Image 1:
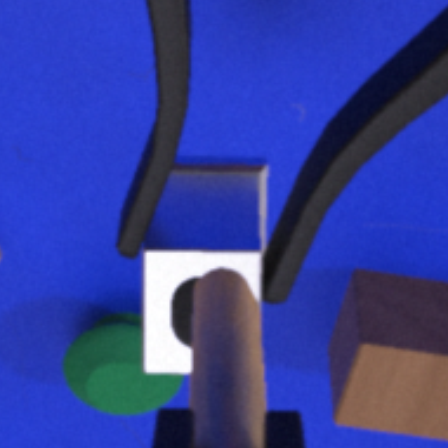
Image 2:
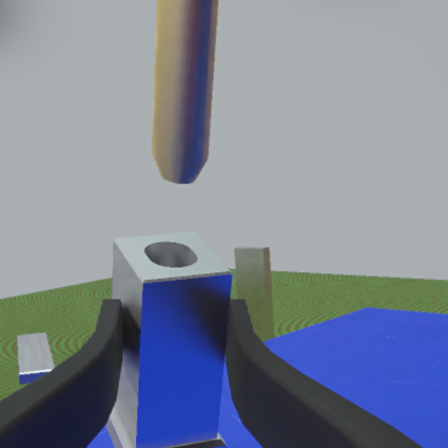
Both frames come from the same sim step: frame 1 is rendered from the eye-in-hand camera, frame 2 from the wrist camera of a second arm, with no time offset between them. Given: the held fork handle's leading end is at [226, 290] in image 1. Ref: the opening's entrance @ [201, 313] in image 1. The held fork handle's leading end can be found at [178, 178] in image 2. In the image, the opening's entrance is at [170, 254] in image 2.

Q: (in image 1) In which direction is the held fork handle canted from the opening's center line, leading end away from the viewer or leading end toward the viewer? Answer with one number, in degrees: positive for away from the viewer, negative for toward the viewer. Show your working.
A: Leading end at [226, 290]
30 mm back along its center line: [227, 391]
If it were straight, that would be at [225, 391]
The difference has a component of 0.1 px away from the viewer
At about 8.36 px/mm, that's 0.1 / 8.36 = 0.0 mm
Its tail end leans asin(0.0 / 30) = 0° that way
=> 0

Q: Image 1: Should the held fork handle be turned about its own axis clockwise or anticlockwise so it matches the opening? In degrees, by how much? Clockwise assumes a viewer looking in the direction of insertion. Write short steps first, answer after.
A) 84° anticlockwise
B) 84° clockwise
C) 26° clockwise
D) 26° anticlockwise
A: Across its leading end, its midline runs from [211, 297] to [241, 283]
Matched to the opening, that would run from [209, 290] to [243, 290]
So it's rolled about 26° anticlockwise
=> C

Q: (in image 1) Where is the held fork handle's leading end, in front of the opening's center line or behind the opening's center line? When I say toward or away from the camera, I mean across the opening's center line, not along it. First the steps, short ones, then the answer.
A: Image 1: leading end at [226, 290], opening at [201, 313]
Image 2: leading end at [178, 178], opening at [170, 254]
Let g be the gap along the axis, d the offset away from image 1's camera, and s the offset to the right in image 1
s ≈ 3.2 mm
In image 1 it looks -3.1 mm out along the axis: 0.38 g + 0.92 d - 0.02 s = -3.1
In image 2 it looks 12.2 mm out along the axis: 0.91 g + 0.39 d - 0.14 s = 12.2
Solving: g = 18.6 mm, d = -11.0 mm
=> in front
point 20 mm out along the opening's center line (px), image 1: [198, 372]
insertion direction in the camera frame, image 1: [0.02, -0.34, 0.94]
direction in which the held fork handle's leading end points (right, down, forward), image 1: [0.01, -0.34, 0.94]
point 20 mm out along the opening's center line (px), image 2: [176, 149]
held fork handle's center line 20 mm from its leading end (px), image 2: [184, 52]
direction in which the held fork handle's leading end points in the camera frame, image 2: [-0.04, 0.91, 0.40]
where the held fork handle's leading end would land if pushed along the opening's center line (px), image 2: [172, 281]
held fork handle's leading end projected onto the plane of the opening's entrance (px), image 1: [227, 241]
